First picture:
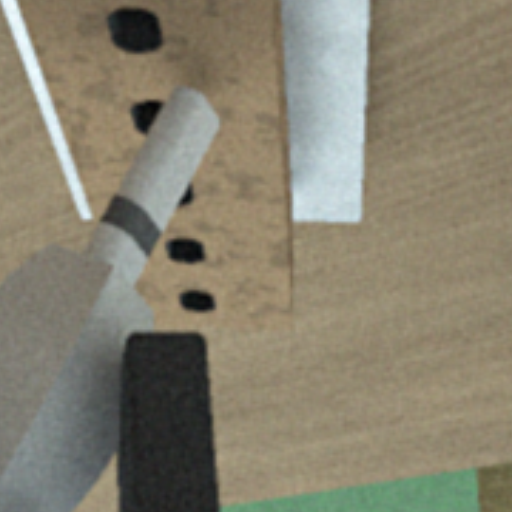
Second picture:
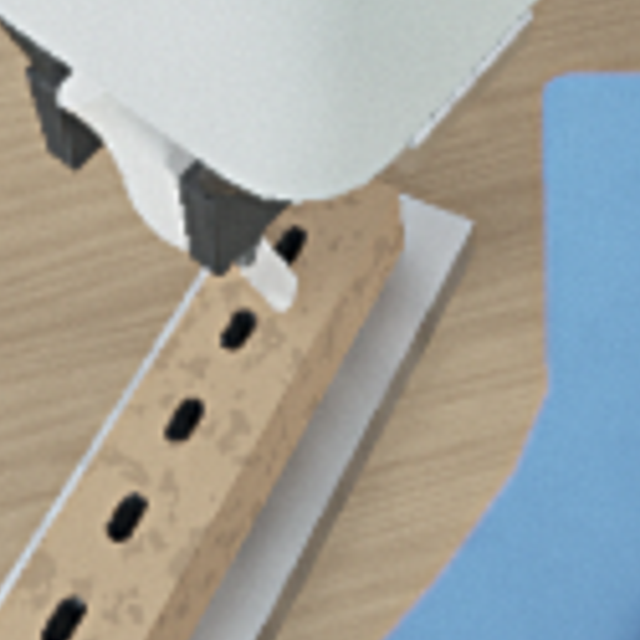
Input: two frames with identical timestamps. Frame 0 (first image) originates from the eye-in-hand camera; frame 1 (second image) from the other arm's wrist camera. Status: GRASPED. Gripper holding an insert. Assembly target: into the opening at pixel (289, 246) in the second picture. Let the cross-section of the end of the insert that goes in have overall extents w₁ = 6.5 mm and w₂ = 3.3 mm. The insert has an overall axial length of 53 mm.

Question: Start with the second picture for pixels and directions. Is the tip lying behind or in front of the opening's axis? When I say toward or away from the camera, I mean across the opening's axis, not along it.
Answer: in front
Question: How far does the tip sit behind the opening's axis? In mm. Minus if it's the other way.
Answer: -9.5
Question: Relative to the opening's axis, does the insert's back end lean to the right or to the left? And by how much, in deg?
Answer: 20° left
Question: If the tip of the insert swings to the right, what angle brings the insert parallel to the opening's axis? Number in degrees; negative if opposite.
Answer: -20
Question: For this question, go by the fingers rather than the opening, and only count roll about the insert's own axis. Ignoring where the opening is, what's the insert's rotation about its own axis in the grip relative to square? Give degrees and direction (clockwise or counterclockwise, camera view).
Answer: 30° counterclockwise
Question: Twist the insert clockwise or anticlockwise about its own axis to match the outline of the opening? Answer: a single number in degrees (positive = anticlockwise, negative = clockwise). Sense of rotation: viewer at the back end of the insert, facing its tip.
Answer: -17
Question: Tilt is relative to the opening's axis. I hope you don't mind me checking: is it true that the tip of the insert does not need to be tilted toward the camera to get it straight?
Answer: Yes
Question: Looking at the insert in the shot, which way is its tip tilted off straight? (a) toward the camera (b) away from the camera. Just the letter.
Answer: a
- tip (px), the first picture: (197, 105)
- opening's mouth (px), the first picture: (135, 31)
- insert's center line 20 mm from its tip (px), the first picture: (90, 302)
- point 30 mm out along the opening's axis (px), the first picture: (115, 380)
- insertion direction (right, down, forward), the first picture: [0.10, -0.85, 0.52]
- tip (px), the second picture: (286, 293)
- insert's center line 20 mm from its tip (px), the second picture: (220, 218)
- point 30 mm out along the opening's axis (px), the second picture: (265, 145)
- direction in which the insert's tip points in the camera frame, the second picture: [0.40, 0.67, 0.62]
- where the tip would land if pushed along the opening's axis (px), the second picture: (288, 301)
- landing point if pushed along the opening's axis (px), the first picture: (198, 80)
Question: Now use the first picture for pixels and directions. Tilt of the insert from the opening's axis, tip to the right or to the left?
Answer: right
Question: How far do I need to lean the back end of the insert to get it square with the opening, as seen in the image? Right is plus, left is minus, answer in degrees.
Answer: 24°
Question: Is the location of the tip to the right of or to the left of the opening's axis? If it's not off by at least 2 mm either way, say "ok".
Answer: right
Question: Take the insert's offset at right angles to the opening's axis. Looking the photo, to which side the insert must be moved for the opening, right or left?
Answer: Left
